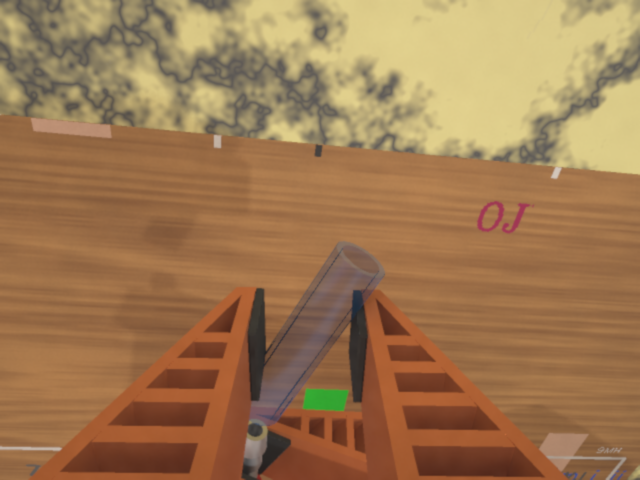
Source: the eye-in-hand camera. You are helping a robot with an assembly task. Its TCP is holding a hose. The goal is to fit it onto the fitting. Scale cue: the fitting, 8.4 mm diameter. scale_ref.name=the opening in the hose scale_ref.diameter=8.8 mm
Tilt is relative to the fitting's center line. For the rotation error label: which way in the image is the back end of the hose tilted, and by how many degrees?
Right, 15°
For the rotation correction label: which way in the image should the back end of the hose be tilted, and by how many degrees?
Left, 15°
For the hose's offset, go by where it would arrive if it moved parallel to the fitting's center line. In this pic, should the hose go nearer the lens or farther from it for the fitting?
Farther
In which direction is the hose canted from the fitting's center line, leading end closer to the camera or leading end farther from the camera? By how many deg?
closer, 6°
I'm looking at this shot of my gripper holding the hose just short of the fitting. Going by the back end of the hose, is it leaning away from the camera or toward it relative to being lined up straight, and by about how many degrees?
Away from the camera, 6°
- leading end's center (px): (258, 406)
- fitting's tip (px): (255, 429)
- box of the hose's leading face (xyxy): [236, 386, 279, 426]
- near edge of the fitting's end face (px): (252, 440)
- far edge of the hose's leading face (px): (262, 389)
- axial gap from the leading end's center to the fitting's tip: 12.5 mm
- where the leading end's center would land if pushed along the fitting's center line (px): (249, 438)
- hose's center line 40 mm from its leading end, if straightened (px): (294, 275)
